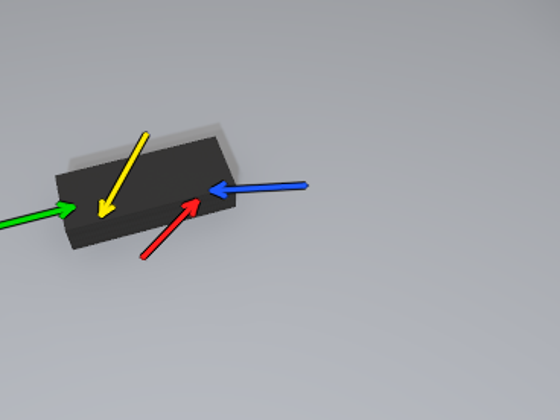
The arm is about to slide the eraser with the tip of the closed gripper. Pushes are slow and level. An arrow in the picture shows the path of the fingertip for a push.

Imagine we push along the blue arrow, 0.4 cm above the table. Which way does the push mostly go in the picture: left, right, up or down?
left

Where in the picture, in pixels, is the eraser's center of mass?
(146, 191)

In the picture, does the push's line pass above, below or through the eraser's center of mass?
Through it

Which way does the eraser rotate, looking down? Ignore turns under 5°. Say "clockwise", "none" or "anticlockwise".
none
